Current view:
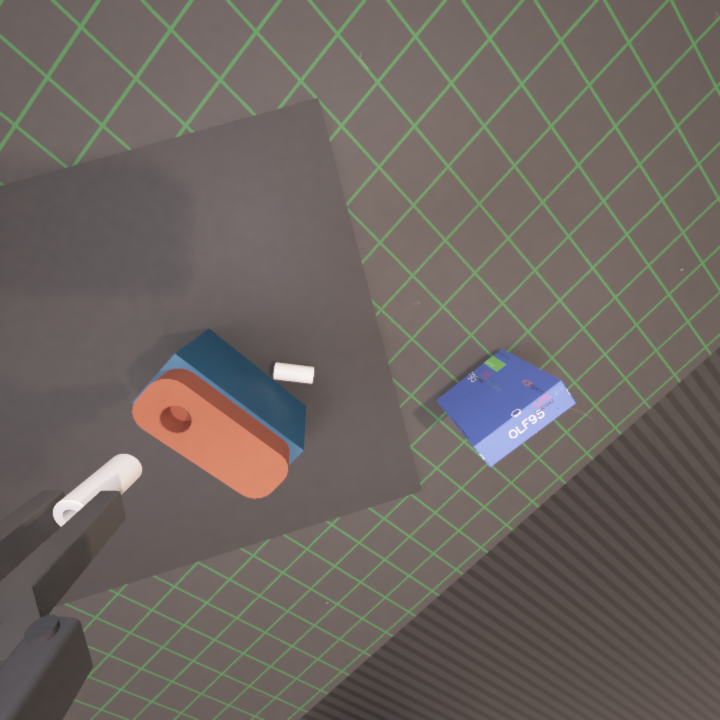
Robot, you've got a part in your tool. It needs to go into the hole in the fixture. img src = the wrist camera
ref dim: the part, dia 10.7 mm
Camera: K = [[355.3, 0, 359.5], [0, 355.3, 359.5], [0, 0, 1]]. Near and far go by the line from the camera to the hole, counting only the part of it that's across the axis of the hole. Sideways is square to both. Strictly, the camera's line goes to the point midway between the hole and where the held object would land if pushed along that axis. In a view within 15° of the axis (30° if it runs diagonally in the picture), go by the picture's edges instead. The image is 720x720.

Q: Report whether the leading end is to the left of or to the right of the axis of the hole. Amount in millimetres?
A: left, 2.7 mm

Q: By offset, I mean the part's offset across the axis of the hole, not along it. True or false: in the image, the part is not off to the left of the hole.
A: False
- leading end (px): (126, 467)
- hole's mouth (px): (175, 420)
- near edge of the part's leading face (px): (134, 457)
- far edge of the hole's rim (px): (166, 430)
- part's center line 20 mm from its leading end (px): (82, 507)
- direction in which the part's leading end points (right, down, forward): [0.01, -0.28, 0.96]
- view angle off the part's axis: 45°
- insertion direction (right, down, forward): [-0.12, -0.30, 0.95]
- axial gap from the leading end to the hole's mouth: 36.2 mm
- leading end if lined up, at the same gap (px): (136, 467)
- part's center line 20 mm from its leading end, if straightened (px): (91, 507)
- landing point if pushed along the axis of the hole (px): (167, 419)
